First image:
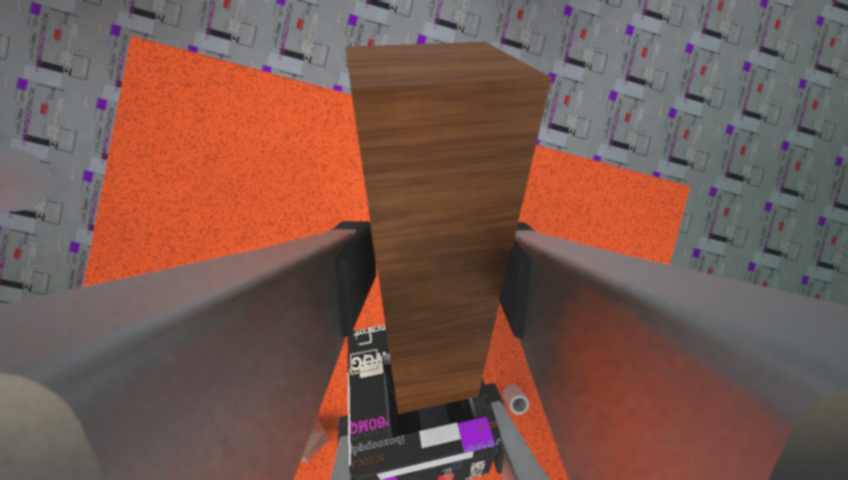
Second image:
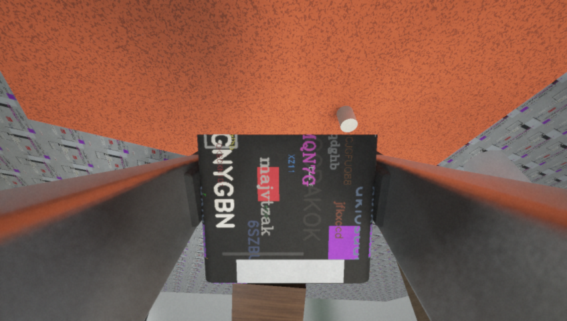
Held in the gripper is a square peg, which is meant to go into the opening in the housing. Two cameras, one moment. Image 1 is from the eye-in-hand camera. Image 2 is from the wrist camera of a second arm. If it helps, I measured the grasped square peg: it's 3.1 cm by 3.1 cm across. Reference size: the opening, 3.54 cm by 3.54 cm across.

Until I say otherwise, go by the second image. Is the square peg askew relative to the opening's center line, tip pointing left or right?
Right
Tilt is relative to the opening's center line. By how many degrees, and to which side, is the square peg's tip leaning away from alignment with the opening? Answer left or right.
4 degrees, right
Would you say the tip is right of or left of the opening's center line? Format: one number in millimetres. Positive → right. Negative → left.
-3
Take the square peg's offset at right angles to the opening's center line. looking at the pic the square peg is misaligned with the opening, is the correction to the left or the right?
to the right
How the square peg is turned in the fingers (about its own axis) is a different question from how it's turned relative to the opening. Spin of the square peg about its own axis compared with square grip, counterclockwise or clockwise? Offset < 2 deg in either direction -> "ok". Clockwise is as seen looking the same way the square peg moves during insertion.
Counterclockwise
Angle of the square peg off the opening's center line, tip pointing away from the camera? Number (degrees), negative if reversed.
-3
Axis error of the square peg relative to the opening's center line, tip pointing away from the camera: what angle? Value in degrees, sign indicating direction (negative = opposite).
-3
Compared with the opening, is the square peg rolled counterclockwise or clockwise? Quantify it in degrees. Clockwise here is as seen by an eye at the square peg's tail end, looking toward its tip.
Counterclockwise, 1 deg
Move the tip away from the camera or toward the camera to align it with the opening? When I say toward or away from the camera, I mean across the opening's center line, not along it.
Toward
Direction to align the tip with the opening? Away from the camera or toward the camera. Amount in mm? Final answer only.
Toward, 2 mm
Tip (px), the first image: (430, 367)
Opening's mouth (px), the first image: (425, 384)
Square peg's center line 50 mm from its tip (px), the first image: (431, 285)
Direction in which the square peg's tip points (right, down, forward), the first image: [0.00, 0.74, 0.67]
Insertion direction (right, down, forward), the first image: [0.05, 0.70, 0.71]
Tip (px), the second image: (272, 262)
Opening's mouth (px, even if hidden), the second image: (278, 244)
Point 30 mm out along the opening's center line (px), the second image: (278, 301)
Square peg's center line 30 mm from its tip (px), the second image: (269, 315)
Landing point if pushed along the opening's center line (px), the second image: (272, 242)
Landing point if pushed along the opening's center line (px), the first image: (431, 378)
